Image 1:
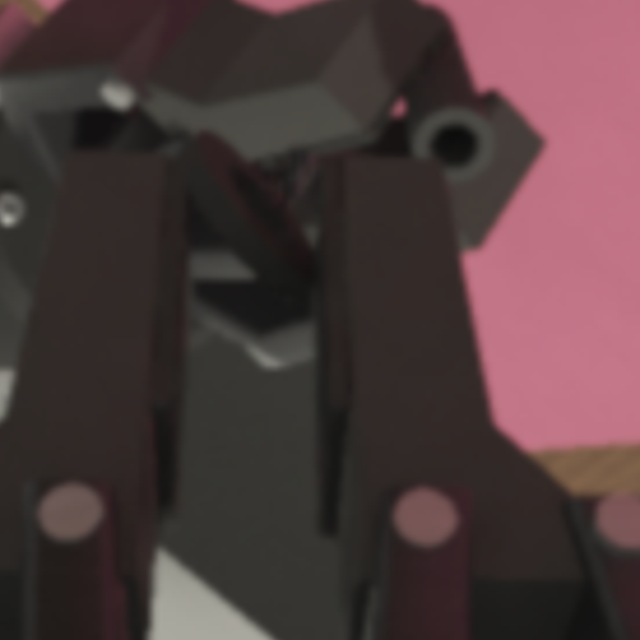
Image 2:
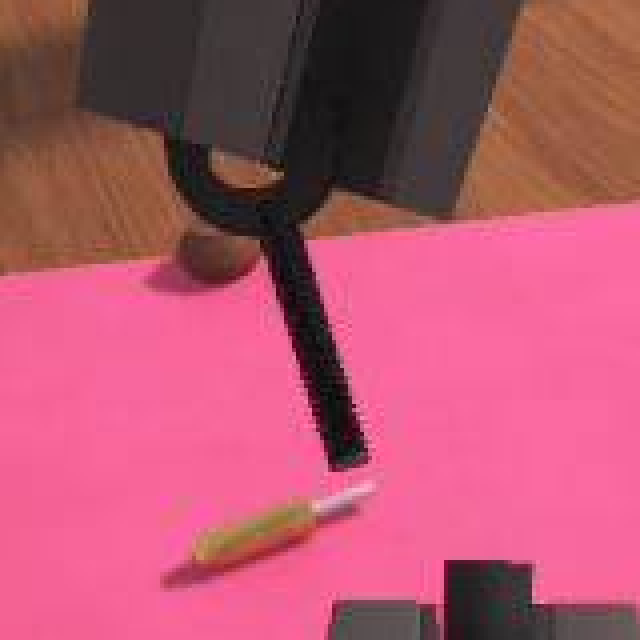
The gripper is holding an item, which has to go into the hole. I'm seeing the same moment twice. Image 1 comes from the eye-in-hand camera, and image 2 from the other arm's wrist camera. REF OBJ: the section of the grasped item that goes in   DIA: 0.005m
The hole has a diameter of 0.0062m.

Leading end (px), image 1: (297, 165)
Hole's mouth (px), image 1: (454, 145)
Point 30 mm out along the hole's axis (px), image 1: (486, 258)
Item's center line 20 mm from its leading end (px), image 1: (274, 189)
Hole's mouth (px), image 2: (488, 561)
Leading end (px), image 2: (350, 465)
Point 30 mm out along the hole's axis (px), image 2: (494, 305)
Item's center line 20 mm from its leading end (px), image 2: (297, 290)
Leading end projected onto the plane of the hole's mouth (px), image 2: (348, 555)
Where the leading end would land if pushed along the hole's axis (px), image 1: (296, 133)

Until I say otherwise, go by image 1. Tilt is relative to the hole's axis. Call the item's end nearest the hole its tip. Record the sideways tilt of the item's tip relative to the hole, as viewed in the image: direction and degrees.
Right, 5°

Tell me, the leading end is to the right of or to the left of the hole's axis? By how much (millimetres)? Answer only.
Left, 20 mm

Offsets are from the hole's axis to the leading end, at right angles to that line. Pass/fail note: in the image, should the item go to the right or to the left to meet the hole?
To the right

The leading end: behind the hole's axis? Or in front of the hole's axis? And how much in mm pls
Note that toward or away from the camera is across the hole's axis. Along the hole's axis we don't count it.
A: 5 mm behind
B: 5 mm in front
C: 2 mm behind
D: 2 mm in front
B

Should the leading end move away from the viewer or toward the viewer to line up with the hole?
Away

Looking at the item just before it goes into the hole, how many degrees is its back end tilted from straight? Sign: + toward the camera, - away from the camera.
+19°

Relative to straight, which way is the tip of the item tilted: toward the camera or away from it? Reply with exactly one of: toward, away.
away
